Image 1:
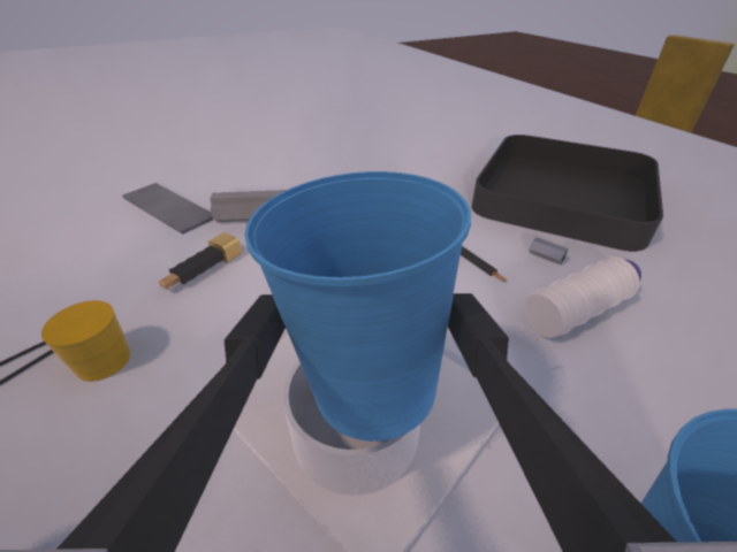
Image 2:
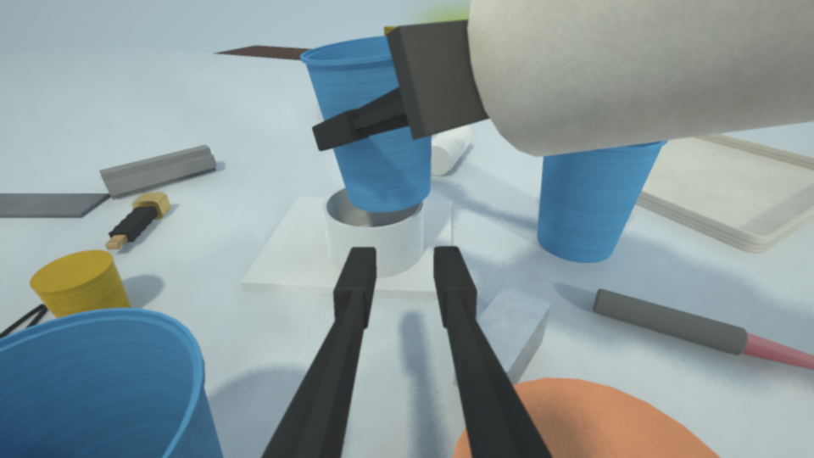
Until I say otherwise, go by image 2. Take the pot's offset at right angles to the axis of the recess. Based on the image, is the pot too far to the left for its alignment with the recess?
No
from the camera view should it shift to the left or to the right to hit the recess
to the left
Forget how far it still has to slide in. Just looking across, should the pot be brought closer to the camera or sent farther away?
closer
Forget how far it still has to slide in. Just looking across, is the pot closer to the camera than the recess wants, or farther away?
farther away
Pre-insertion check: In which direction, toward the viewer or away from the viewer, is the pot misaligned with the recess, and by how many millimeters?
Away from the viewer, 1 mm
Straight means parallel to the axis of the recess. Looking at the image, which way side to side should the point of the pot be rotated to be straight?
Left
